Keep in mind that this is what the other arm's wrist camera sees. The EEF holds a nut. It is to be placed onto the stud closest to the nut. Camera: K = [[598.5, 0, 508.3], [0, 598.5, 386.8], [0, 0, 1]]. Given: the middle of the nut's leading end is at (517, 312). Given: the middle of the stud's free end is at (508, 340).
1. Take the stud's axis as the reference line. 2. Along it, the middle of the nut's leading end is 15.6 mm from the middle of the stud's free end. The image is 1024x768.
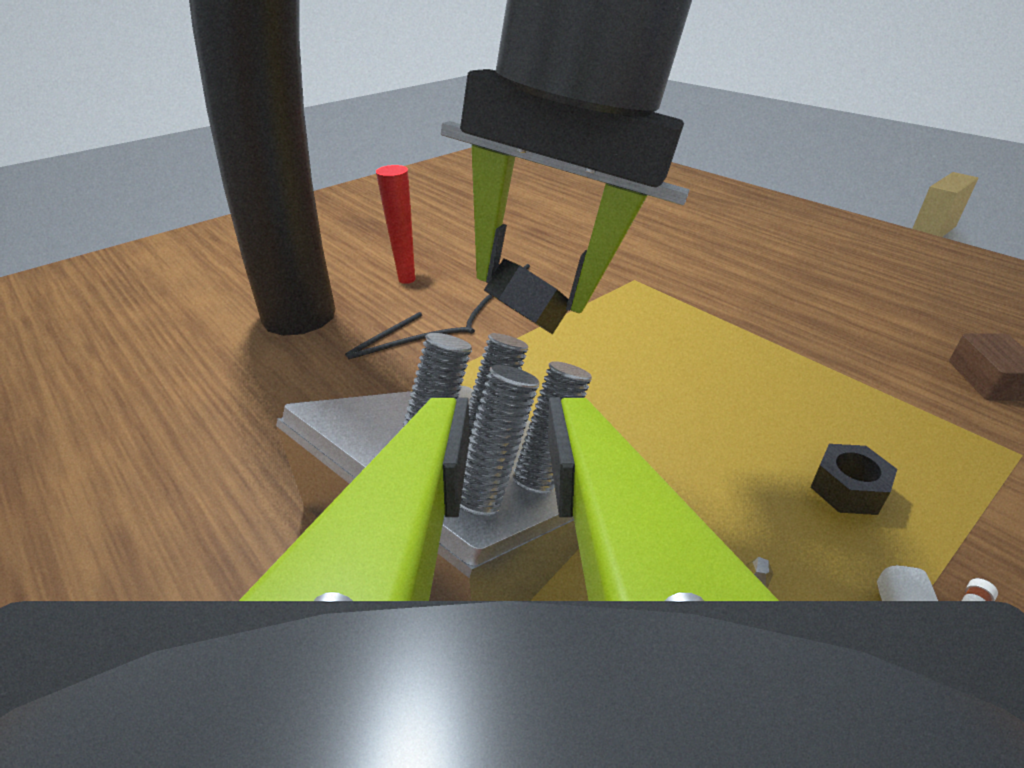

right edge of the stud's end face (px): (527, 345)
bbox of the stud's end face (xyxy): [489, 333, 527, 347]
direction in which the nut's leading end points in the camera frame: [-0.54, 0.84, 0.10]
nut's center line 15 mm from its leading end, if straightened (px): (525, 285)
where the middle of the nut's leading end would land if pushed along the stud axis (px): (509, 339)
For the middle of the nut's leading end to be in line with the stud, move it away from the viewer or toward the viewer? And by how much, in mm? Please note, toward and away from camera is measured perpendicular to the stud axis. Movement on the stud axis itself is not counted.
Can't tell exactly from this view: probably between 11.0 mm toward and 0.0 mm. I'd look again from closer, or from another side.
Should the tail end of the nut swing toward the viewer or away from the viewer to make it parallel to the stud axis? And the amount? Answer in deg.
10° toward
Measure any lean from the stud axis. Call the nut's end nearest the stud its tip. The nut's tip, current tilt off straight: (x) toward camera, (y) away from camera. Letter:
x
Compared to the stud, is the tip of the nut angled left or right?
Left.
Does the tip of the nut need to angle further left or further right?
Further right
